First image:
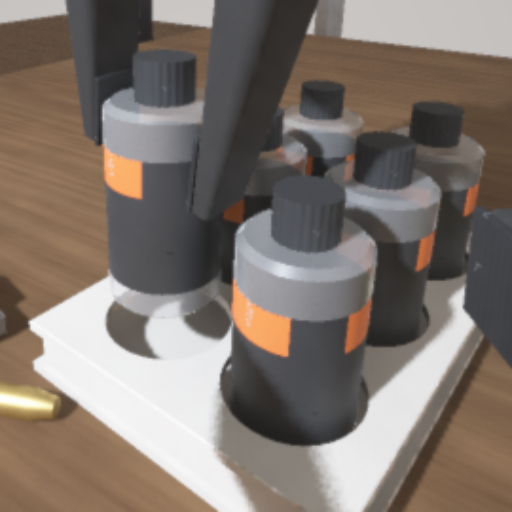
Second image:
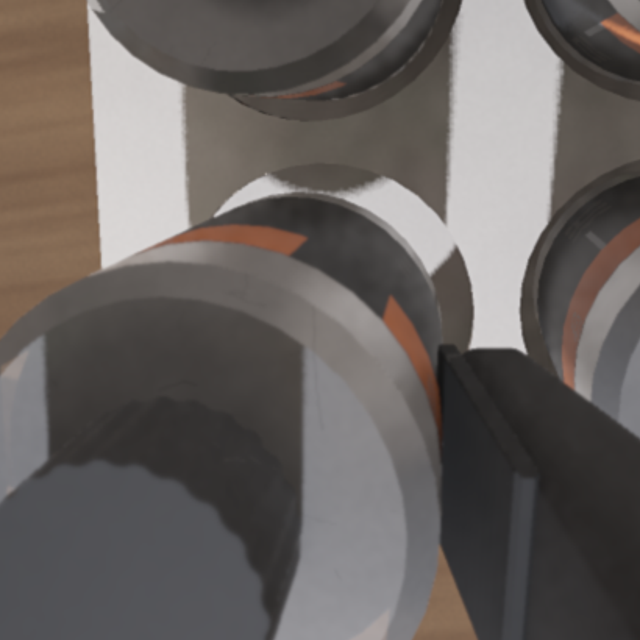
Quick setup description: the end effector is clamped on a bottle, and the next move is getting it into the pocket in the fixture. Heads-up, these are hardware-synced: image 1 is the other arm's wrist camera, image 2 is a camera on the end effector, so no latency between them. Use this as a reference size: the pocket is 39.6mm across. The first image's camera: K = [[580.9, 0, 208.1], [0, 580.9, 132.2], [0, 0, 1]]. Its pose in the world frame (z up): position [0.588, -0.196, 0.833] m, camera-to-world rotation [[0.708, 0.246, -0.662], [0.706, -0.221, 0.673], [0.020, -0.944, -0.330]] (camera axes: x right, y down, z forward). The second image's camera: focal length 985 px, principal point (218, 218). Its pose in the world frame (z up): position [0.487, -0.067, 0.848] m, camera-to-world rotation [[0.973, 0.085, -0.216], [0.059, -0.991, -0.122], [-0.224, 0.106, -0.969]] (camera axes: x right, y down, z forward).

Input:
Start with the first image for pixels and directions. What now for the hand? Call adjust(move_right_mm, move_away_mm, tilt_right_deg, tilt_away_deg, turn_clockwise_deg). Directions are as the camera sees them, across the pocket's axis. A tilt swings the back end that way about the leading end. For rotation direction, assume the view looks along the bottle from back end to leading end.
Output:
adjust(0.9, -0.8, 0, 0, 0)
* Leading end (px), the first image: (165, 287)
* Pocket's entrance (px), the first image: (169, 315)
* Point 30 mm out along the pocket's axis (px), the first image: (168, 230)
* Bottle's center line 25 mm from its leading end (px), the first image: (165, 215)
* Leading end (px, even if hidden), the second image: (302, 326)
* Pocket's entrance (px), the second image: (322, 310)
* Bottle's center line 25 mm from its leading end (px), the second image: (267, 379)
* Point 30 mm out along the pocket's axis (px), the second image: (287, 367)
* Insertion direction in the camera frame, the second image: [0.22, -0.11, 0.97]
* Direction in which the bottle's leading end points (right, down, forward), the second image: [0.22, -0.11, 0.97]
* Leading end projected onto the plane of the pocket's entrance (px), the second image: (313, 310)
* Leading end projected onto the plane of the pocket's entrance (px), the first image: (166, 314)
